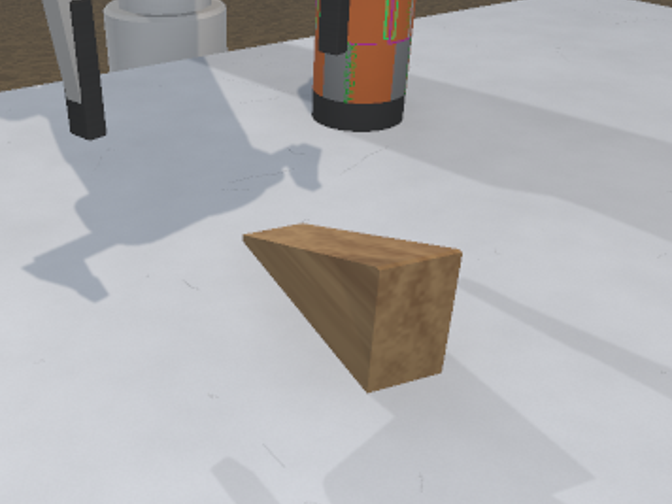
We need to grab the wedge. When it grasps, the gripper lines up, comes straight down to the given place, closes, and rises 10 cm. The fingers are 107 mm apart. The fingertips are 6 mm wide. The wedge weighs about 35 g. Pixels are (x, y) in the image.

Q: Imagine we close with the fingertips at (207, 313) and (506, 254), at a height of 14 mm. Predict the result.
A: It's held firmly, and lifts cleanly.
